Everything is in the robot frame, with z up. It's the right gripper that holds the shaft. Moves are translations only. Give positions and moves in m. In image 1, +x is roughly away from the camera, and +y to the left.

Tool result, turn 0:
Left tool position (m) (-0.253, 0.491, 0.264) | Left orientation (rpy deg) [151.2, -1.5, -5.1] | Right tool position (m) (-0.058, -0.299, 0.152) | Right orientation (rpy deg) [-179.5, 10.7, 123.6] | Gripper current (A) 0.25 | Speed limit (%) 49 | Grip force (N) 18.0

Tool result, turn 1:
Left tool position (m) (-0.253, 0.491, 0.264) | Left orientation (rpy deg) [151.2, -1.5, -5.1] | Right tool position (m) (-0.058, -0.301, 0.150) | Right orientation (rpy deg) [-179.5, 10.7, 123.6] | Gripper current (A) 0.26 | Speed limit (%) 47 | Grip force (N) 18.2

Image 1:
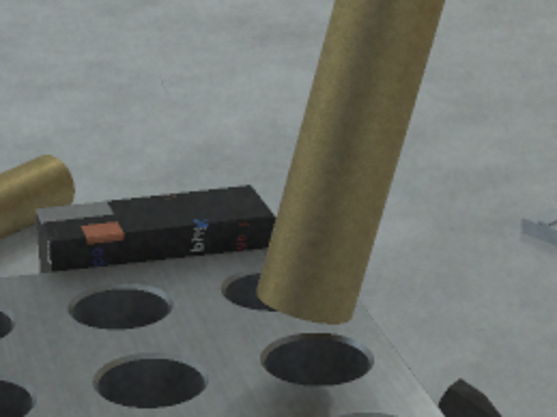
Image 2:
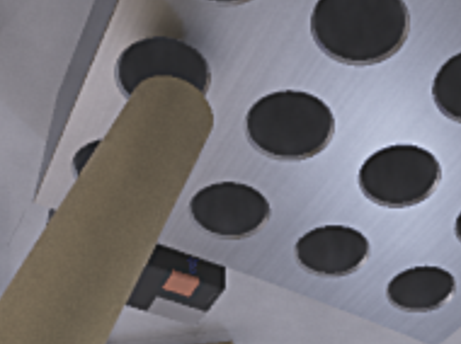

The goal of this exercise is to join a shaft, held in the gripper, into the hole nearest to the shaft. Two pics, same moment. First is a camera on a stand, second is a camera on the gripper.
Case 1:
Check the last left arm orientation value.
[151.2, -1.5, -5.1]
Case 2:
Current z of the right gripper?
0.150
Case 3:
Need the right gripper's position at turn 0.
(-0.058, -0.299, 0.152)
